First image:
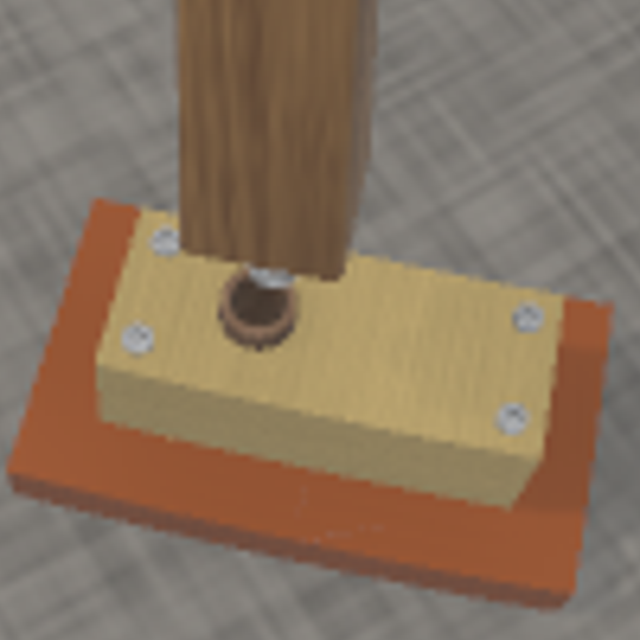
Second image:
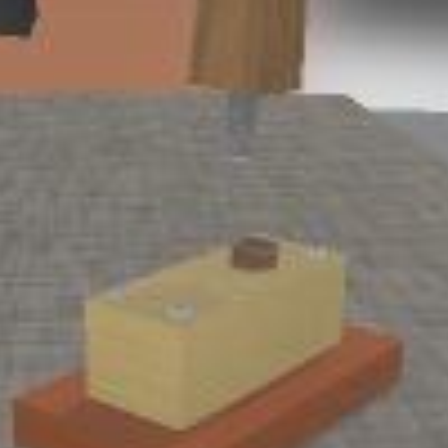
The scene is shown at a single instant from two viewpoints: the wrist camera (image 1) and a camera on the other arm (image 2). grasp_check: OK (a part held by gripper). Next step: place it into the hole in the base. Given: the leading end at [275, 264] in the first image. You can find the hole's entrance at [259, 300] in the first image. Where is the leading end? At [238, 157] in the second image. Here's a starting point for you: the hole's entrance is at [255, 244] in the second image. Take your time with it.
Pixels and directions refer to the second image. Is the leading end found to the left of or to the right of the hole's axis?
left

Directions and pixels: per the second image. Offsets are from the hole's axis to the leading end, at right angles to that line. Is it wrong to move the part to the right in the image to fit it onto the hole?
No

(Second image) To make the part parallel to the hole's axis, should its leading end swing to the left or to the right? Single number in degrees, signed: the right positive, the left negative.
+3

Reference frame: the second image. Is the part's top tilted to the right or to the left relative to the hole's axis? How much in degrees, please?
right, 3°
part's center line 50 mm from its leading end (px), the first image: [280, 49]
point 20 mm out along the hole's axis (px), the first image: [265, 240]
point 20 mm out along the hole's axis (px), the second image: [258, 167]
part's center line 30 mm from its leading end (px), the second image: [249, 37]
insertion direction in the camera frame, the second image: [-0.04, 0.95, 0.31]
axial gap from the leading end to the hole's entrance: 22.4 mm
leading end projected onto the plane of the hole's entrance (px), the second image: [235, 242]
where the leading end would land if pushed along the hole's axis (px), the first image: [267, 329]

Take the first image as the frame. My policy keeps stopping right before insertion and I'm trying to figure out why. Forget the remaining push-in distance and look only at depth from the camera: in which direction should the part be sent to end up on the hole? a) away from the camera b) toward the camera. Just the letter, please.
a
